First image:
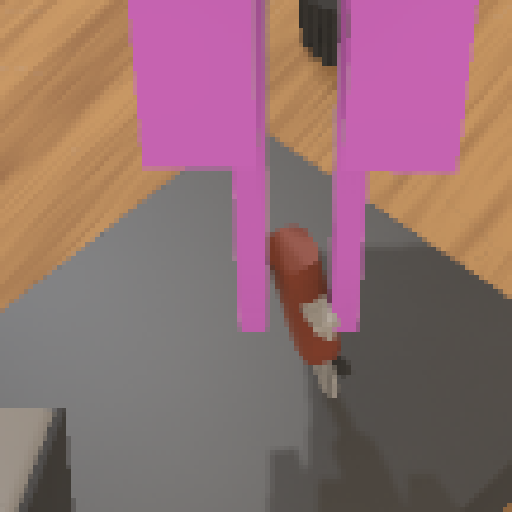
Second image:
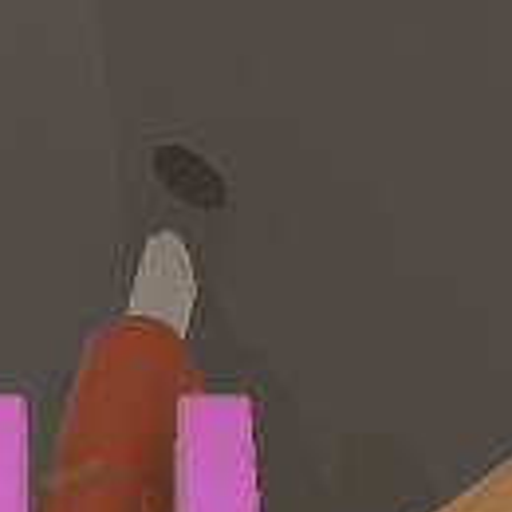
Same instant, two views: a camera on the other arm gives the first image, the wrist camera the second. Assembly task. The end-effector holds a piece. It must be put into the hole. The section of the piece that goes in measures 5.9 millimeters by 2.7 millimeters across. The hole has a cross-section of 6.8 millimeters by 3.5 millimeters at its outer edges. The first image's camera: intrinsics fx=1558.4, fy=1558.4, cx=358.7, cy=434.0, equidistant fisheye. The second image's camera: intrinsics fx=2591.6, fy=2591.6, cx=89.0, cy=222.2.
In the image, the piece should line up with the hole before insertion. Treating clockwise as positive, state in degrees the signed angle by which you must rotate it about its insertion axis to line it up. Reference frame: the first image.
-20°
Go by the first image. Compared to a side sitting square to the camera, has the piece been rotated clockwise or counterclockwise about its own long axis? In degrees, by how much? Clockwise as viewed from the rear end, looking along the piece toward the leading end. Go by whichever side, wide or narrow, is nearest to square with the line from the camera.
Hard to tell from this view: probably between 3° clockwise and 36° counterclockwise. A closer look or another angle would help.
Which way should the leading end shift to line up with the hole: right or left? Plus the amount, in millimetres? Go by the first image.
1.1 mm right
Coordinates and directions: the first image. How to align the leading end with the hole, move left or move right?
Right
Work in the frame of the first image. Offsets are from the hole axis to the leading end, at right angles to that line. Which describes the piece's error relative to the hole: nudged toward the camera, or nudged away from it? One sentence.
It's nudged toward the camera.
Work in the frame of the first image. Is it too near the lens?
Yes
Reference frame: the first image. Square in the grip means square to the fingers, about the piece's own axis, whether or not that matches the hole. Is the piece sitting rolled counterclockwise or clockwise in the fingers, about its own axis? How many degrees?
27° counterclockwise
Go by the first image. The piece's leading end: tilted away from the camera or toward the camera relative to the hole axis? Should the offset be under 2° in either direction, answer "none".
none
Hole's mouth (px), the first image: (335, 363)
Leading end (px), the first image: (330, 390)
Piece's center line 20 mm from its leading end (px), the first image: (310, 318)
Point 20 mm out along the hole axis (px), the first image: (332, 288)
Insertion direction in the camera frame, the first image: [0.01, 0.55, 0.84]
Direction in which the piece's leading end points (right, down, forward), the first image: [0.14, 0.54, 0.83]
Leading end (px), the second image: (175, 250)
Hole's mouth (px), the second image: (189, 178)
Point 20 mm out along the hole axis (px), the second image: (184, 355)
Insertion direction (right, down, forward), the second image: [0.05, -0.57, 0.82]
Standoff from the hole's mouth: 0.3 mm
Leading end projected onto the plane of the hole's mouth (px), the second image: (175, 247)
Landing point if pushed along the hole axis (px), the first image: (330, 391)
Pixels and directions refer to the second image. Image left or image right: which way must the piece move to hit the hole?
Image right
